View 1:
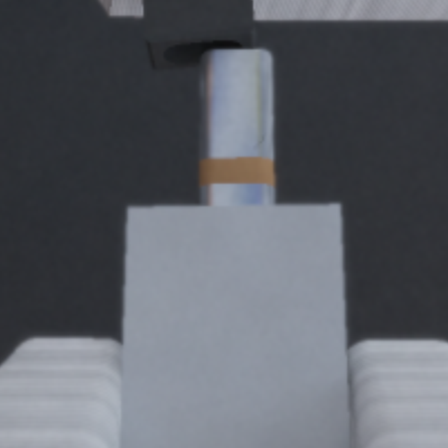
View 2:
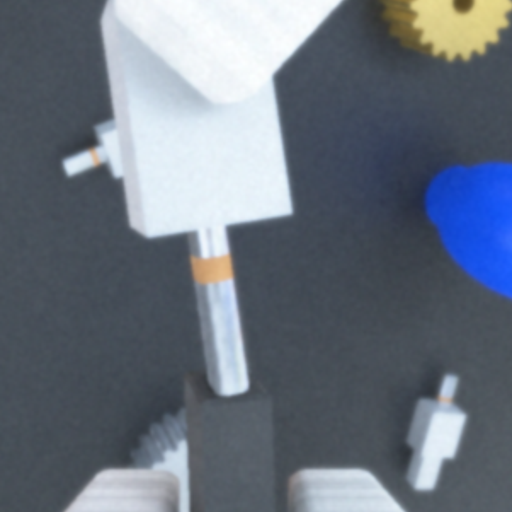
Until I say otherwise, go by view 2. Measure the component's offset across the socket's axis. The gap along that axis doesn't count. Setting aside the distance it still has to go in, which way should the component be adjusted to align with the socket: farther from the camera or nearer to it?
Farther
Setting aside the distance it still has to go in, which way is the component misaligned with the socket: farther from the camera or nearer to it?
Nearer
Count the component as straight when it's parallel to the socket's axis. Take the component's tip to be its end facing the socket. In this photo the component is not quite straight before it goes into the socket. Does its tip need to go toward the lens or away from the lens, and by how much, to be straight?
Away from the lens, 4°
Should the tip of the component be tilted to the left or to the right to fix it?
The tip should be tilted to the left.
